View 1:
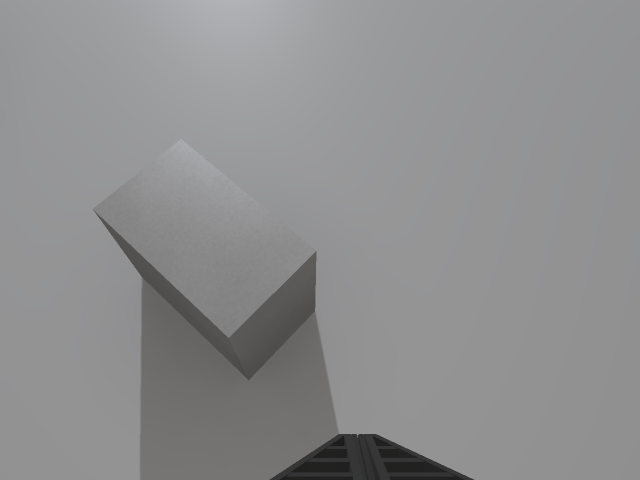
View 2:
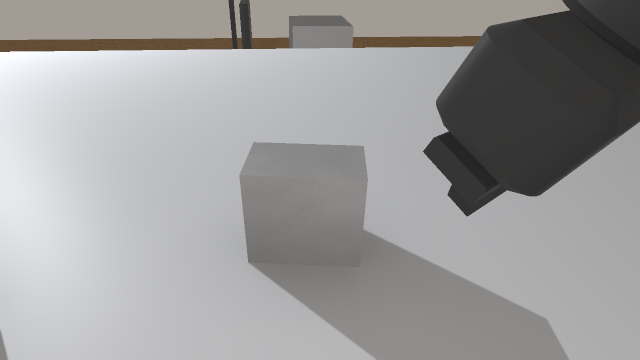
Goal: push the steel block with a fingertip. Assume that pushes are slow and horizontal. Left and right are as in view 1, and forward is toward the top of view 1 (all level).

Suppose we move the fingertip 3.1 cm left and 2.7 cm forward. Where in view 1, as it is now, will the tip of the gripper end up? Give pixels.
(222, 335)

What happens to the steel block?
It slides, and turns clockwise by about 10° (seen from above).
